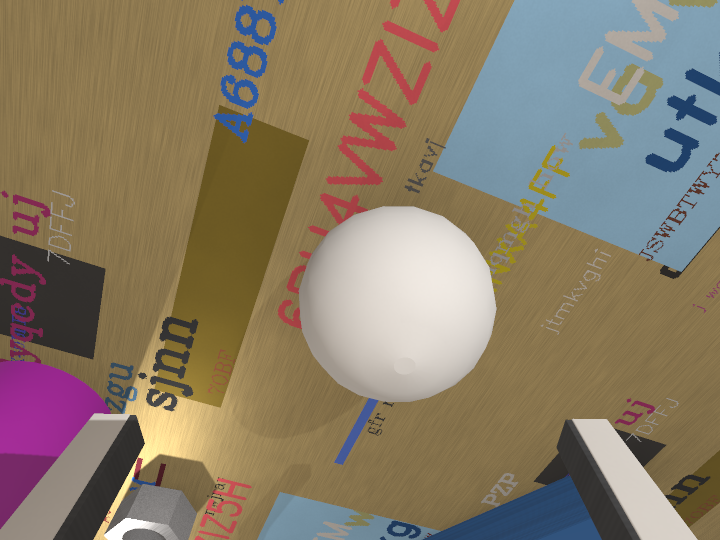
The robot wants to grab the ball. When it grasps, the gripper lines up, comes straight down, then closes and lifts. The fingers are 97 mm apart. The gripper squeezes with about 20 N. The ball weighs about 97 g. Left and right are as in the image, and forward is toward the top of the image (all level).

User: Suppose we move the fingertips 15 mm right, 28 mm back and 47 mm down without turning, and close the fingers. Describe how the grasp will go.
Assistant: It slips out as the fingers close.

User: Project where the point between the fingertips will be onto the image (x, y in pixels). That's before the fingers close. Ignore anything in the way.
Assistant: (396, 380)

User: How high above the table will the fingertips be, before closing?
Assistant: 44 mm
